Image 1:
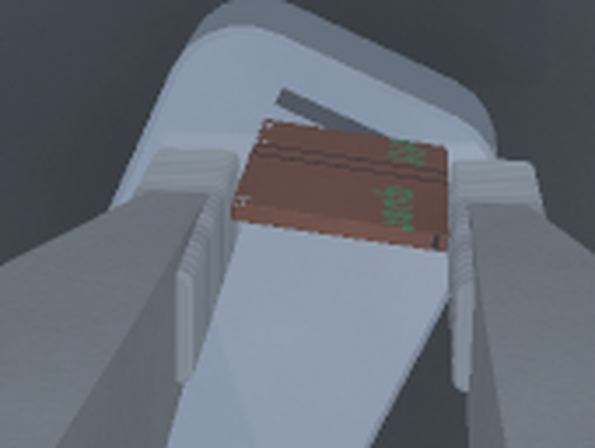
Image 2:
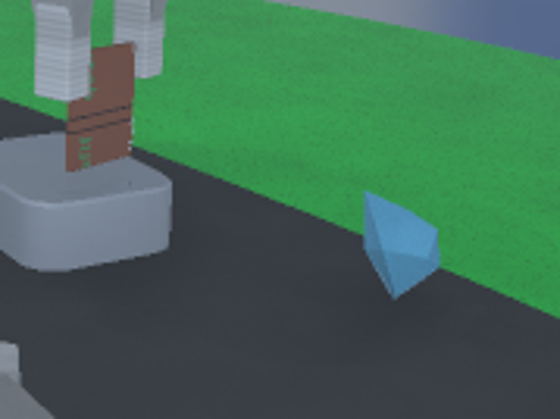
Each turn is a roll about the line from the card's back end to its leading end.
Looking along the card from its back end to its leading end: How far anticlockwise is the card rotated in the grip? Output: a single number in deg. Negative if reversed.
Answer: -7

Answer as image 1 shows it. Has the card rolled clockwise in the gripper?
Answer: yes
